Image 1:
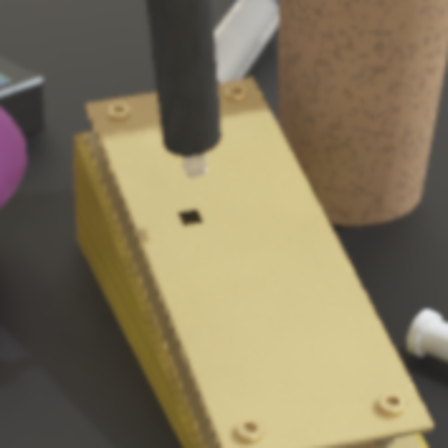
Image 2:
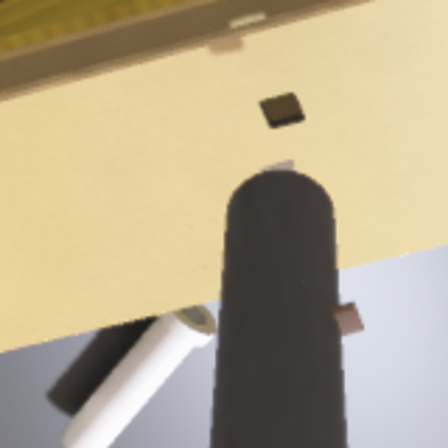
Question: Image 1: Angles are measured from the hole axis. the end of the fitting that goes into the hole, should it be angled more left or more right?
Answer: left
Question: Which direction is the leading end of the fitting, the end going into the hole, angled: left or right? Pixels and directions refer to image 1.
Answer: right
